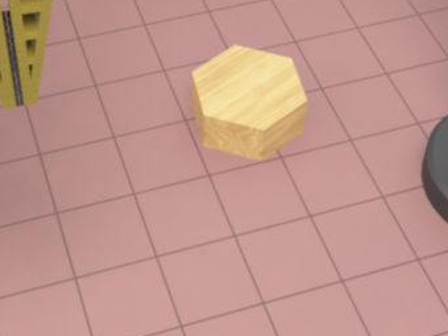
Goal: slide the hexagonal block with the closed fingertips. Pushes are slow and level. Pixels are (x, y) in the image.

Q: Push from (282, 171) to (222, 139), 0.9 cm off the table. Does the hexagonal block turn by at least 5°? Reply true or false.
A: true
